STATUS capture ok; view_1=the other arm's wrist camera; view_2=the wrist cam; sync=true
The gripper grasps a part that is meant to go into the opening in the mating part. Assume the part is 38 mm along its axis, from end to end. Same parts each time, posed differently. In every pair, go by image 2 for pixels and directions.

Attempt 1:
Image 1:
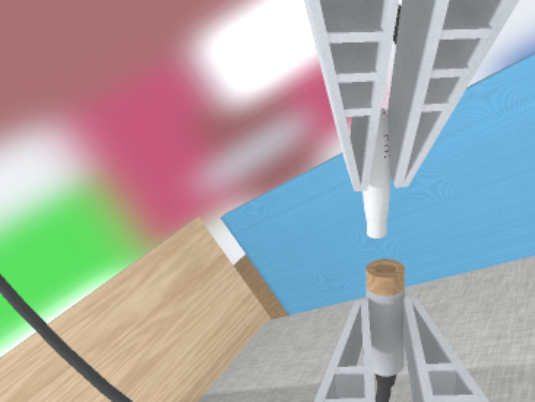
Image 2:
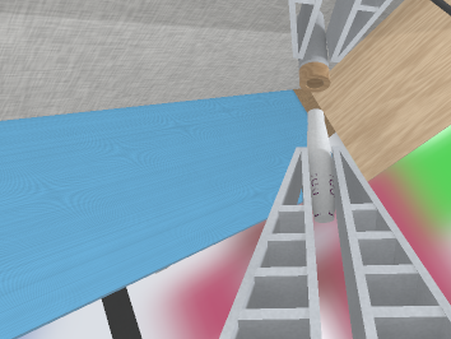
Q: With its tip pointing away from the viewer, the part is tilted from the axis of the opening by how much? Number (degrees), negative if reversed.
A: 2

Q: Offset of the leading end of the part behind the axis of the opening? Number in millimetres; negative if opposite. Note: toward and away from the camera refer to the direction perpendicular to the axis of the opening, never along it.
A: 8.9
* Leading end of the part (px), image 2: (315, 113)
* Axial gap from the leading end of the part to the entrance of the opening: 6.9 mm

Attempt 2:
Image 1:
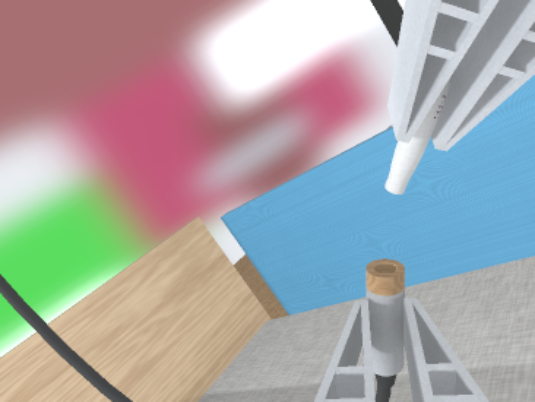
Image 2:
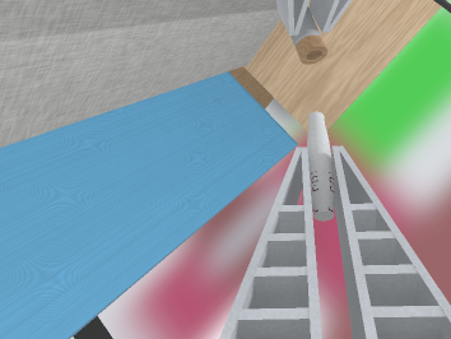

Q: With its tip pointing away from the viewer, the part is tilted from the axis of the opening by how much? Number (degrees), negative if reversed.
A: 17

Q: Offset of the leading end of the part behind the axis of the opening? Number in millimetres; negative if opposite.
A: 7.7
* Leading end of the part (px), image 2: (316, 116)
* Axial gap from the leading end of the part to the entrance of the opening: 20.6 mm
